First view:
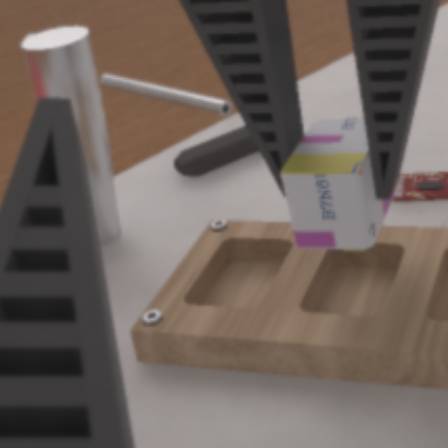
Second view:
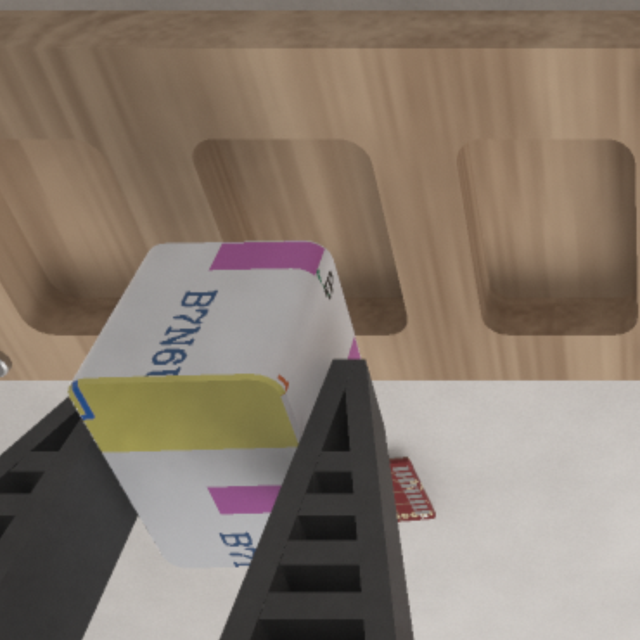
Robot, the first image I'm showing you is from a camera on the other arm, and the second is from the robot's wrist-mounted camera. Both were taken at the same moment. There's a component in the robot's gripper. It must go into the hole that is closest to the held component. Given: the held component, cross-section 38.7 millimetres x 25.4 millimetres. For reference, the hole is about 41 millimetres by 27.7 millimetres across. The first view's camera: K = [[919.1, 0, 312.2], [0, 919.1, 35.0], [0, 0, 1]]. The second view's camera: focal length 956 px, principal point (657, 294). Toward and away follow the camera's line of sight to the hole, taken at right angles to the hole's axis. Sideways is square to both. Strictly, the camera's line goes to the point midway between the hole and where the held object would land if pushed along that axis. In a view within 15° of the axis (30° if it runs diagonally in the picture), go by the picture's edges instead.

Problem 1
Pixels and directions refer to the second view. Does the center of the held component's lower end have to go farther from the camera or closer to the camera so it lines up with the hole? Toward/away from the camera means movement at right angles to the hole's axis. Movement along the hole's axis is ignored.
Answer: closer
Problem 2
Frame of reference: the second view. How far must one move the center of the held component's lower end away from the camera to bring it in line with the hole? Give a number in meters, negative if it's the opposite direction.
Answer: -0.002
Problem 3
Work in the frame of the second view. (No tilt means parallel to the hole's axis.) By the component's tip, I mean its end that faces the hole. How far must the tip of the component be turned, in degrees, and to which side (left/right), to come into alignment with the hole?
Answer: 2 degrees, right
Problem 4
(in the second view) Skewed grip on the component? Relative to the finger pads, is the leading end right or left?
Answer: left
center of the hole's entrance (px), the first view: (354, 276)
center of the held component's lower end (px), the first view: (348, 217)
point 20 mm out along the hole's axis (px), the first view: (346, 223)
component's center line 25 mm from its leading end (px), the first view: (335, 148)
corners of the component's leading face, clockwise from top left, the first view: (328, 189), (396, 188), (370, 249), (295, 249)
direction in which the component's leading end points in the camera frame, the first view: [0.17, 0.94, 0.30]
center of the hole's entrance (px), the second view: (307, 245)
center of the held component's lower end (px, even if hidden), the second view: (272, 341)
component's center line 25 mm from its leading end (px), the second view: (221, 473)
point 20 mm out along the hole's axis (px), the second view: (270, 327)
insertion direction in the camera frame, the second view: [0.00, -0.65, 0.76]
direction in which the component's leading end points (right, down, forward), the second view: [-0.04, -0.65, 0.76]
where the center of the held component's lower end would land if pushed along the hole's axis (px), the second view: (310, 255)
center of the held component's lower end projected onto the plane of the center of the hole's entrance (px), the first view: (356, 272)
